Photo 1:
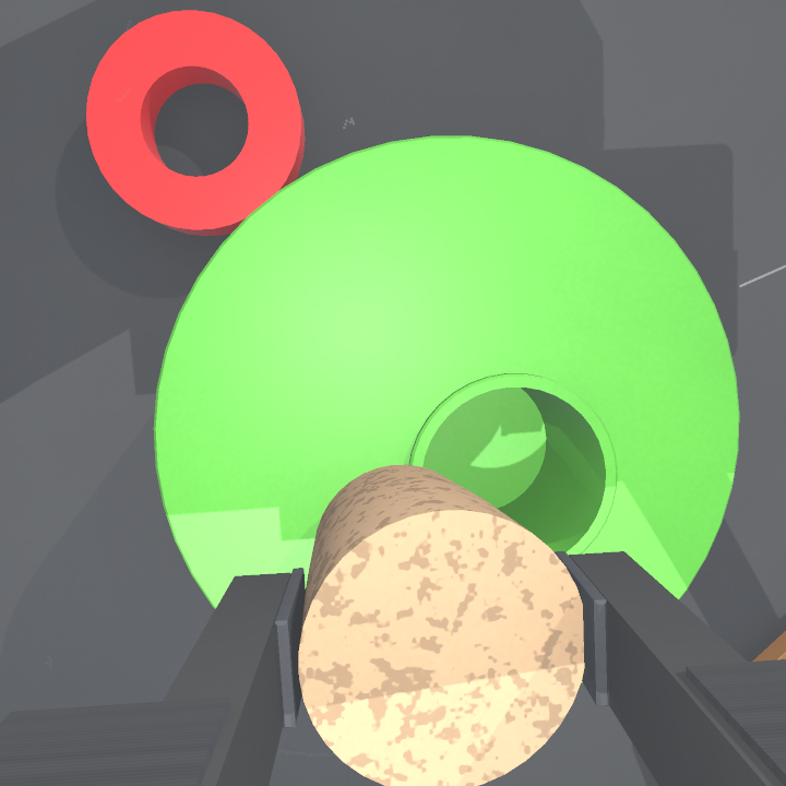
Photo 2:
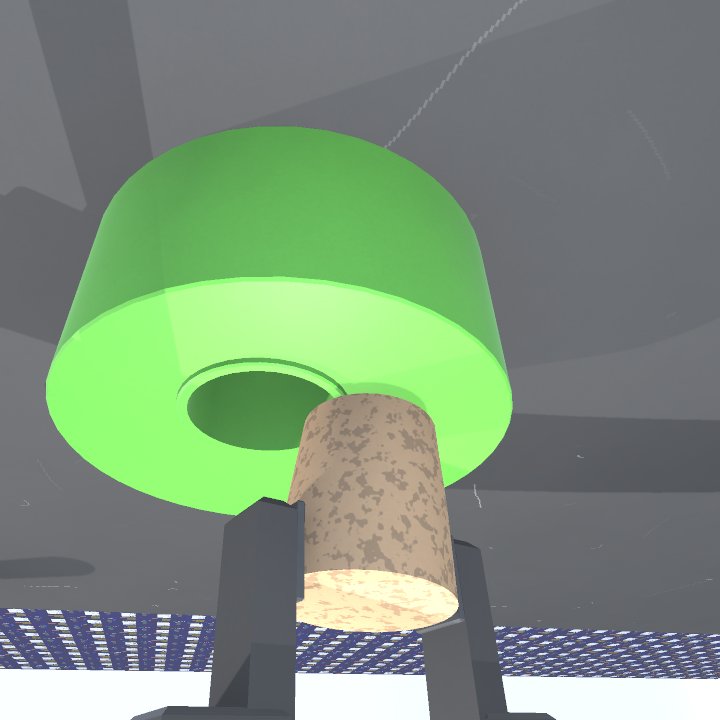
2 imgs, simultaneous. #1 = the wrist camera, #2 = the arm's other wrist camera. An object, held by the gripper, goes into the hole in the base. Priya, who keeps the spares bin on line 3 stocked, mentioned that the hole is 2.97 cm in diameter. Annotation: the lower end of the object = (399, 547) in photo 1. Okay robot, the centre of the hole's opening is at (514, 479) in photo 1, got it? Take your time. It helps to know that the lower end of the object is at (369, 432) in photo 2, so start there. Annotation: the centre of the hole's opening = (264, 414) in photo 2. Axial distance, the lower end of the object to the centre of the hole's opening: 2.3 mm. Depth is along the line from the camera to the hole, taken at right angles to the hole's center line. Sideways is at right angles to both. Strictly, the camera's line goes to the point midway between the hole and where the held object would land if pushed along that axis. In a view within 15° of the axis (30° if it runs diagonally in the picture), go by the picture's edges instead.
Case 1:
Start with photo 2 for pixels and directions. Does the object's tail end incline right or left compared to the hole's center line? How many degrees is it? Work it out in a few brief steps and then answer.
Leading end at (369, 432)
30 mm back along its center line: (364, 583)
If it were straight, that would be at (376, 586)
The difference has a component of 13.2 px left
At about 5.89 px/mm, that's 13.2 / 5.89 = 2.2 mm
Its tail end leans asin(2.2 / 30) = 4° that way, so its leading end points right
So: left, 4 deg
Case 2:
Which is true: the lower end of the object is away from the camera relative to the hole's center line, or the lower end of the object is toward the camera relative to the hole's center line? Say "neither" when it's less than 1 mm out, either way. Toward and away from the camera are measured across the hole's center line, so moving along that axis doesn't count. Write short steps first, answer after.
Photo 2: leading end at (369, 432), hole at (264, 414)
Photo 1: leading end at (399, 547), hole at (514, 479)
Let g be the gap along the axis, d the offset away from photo 2's camera, and s the offset to the right in photo 2
s ≈ 20.8 mm
In photo 2 it looks 2.2 mm out along the axis: 0.86 g + 0.51 d - 0.05 s = 2.2
In photo 1 it looks -5.1 mm out along the axis: 0.32 g - 0.93 d - 0.16 s = -5.1
Solving: g = 2.2 mm, d = 2.7 mm
So: away
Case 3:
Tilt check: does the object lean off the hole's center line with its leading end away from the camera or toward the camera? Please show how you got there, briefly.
Leading end at (369, 432)
30 mm back along its center line: (364, 583)
If it were straight, that would be at (376, 586)
The difference has a component of 2.9 px toward the camera
At about 1.78 px/mm, that's 2.9 / 1.78 = 1.6 mm
Its tail end leans asin(1.6 / 30) = 3° that way, so its leading end points away from the camera
So: away
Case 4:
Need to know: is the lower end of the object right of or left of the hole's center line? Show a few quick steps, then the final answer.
Leading end at (369, 432), hole at (264, 414)
Gap along the axis ≈ 2.3 mm
Pushed straight in, it lands at (369, 422)
Its miss has a component of 104.5 px right
Scale that way ≈ 5.02 px/mm
Offset = 104.5 / 5.02 = 20.8 mm
So: right
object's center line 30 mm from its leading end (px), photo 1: (440, 638)
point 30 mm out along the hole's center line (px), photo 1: (577, 541)
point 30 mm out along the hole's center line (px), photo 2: (252, 569)
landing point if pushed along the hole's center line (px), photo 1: (398, 542)
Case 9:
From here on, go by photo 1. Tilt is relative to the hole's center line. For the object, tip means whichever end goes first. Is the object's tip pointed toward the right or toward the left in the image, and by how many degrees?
Toward the left, 5°
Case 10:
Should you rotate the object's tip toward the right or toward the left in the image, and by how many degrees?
Toward the right, 5°
